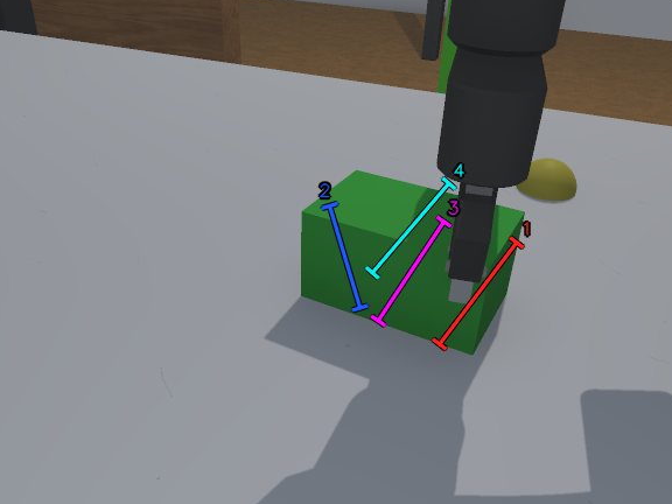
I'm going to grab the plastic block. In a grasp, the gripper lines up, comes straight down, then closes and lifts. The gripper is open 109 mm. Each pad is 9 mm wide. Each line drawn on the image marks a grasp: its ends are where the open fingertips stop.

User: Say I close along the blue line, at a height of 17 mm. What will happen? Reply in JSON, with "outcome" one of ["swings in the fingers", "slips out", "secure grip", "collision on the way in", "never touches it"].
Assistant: {"outcome": "slips out"}
